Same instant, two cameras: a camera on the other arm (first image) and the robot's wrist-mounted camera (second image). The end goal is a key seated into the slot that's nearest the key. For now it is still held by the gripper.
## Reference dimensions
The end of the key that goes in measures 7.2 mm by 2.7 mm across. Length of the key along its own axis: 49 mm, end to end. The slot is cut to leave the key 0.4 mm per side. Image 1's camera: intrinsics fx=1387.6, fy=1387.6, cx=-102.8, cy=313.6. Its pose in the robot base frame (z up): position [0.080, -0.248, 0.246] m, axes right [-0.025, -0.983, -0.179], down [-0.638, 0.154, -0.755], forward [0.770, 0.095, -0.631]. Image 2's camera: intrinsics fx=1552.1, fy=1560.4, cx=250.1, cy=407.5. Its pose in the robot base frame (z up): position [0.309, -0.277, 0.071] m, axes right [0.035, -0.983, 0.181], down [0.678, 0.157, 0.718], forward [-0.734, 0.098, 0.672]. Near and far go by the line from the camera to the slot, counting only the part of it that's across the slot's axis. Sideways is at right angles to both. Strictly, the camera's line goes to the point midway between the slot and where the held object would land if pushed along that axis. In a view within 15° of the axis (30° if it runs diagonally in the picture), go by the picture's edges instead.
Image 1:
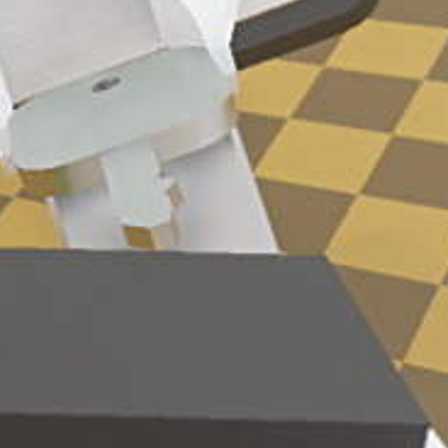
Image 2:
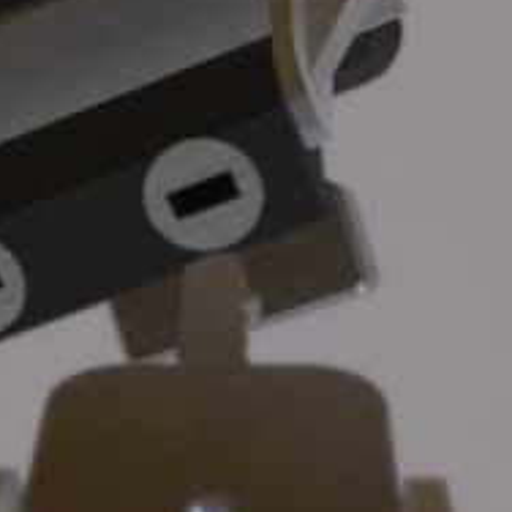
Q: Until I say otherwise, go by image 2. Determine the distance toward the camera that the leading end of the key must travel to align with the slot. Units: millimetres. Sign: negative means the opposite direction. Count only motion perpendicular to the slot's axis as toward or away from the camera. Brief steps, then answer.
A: Leading end at (224, 266), slot at (203, 195)
Gap along the axis ≈ 26.6 mm
Pushed straight in, it lands at (229, 162)
Its miss has a component of 34.5 px toward the camera
Scale that way ≈ 8.56 px/mm
Offset = 34.5 / 8.56 = 4.0 mm
So: -4.0

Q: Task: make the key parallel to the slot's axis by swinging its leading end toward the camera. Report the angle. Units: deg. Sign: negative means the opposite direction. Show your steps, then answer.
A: Leading end at (224, 266)
30 mm back along its center line: (216, 429)
If it were straight, that would be at (216, 429)
The difference has a component of 0.0 px away from the camera
At about 11.06 px/mm, that's 0.0 / 11.06 = 0.0 mm
Its back end leans asin(0.0 / 30) = 0° that way
So: 0

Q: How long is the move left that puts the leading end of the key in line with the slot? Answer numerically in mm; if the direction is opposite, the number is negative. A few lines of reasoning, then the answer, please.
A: Leading end at (224, 266), slot at (203, 195)
Gap along the axis ≈ 26.6 mm
Pushed straight in, it lands at (229, 162)
Its miss has a component of 23.6 px right
Scale that way ≈ 9.09 px/mm
Offset = 23.6 / 9.09 = 2.6 mm
So: +2.6

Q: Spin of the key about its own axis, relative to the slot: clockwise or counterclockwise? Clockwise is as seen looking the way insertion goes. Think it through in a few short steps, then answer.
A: Across its leading end, its midline runs from (212, 265) to (235, 266)
Matched to the slot, that would run from (213, 269) to (234, 262)
So it's rolled about 22° clockwise
So: clockwise

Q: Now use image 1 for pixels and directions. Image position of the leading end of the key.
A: (162, 235)

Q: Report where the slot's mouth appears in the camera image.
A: (166, 337)

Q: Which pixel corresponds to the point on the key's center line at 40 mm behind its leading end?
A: (113, 107)

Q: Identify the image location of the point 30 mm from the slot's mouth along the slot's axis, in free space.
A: (119, 199)

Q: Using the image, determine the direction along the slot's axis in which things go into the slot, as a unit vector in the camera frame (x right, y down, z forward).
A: [-0.02, 0.45, -0.89]

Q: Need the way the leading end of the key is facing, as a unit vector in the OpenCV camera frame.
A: [-0.02, 0.45, -0.89]

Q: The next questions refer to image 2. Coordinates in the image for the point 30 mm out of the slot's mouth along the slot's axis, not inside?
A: (193, 318)

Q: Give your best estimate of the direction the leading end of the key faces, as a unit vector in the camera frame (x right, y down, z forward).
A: [0.01, -0.50, 0.86]

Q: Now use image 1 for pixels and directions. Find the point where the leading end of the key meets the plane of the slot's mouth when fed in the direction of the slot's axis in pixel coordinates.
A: (212, 364)
